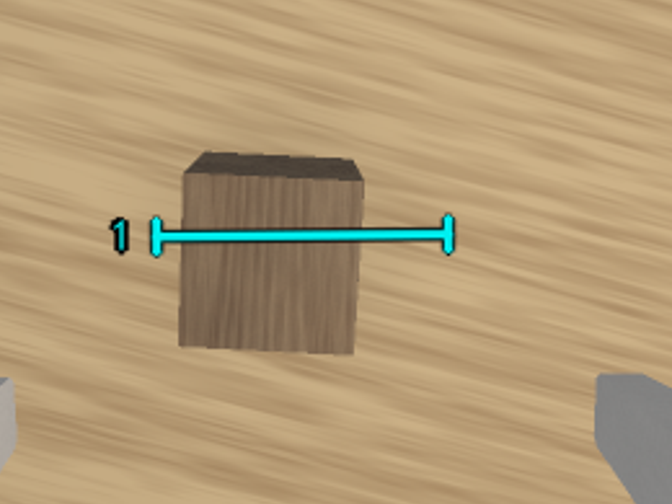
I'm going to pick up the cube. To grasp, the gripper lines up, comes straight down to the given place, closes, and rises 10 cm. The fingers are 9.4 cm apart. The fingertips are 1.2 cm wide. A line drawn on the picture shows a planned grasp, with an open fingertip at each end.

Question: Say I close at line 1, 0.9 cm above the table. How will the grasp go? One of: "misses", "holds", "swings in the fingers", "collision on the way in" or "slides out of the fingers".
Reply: holds
